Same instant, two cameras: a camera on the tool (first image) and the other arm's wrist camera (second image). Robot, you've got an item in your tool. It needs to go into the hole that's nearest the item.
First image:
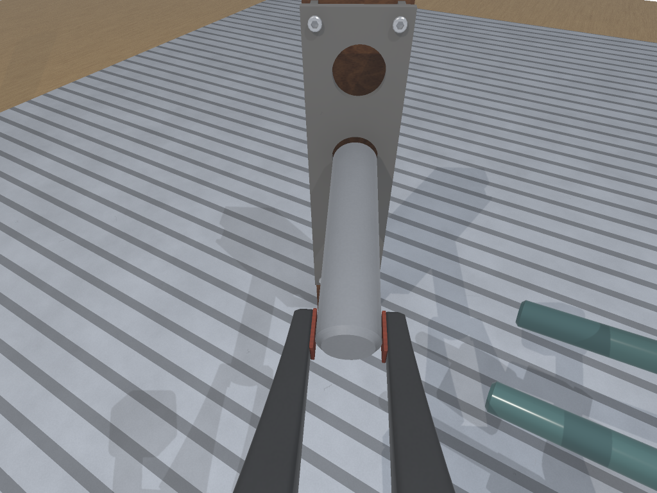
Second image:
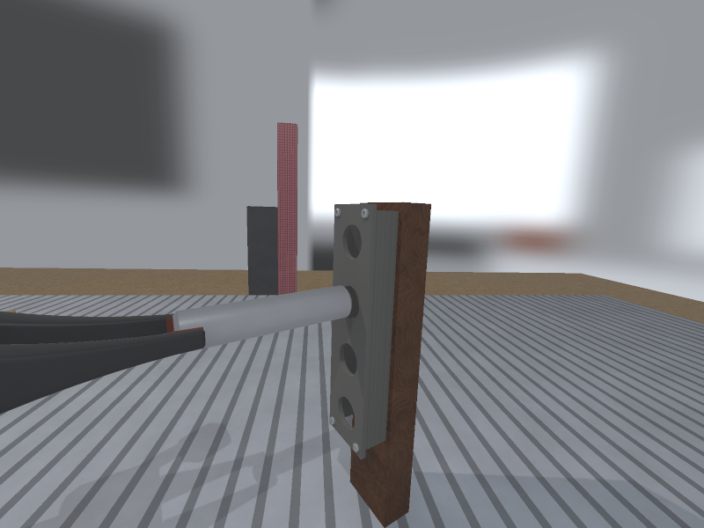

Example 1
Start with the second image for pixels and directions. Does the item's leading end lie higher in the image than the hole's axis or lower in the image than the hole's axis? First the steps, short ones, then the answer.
Tip at (345, 300), hole at (349, 302)
Gap along the axis ≈ 3.6 mm
Pushed straight in, it lands at (349, 300)
Its miss has a component of 2.2 px up in the image
Scale that way ≈ 1.53 px/mm
Offset = 2.2 / 1.53 = 1.4 mm
=> Higher
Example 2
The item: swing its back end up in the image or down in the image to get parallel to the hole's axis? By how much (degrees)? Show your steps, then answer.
Tip at (345, 300)
50 mm back along its center line: (269, 315)
If it were straight, that would be at (269, 312)
The difference has a component of 2.8 px down in the image
At about 1.79 px/mm, that's 2.8 / 1.79 = 1.6 mm
Its back end leans asin(1.6 / 50) = 2° that way, so its tip points up in the image
=> 2° up
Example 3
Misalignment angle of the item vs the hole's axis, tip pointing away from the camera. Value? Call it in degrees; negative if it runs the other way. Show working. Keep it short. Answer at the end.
If it were straight, the item would be seen about 59° from end-on
It's seen about 60° from end-on
Its back end leans 60 - 59 = 1° away from the camera, so its tip points toward the camera
=> -1
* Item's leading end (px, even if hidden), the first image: (354, 158)
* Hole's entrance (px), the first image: (354, 157)
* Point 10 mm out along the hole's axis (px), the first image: (354, 169)
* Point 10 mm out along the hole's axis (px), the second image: (336, 304)
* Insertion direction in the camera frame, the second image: [0.84, -0.06, 0.54]
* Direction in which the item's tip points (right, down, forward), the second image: [0.84, -0.10, 0.53]
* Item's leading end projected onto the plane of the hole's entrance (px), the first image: (354, 154)
